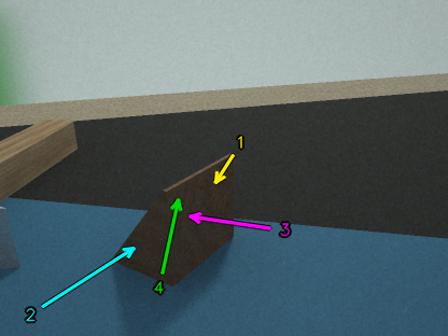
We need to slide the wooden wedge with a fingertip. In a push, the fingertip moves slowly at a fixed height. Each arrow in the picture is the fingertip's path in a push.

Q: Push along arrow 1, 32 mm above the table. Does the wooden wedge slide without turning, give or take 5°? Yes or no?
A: No
